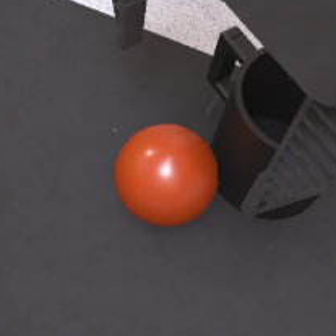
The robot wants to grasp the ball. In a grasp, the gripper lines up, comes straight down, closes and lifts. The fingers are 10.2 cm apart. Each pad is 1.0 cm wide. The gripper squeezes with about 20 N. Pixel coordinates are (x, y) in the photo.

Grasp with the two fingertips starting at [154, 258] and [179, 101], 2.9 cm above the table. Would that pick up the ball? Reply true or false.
true
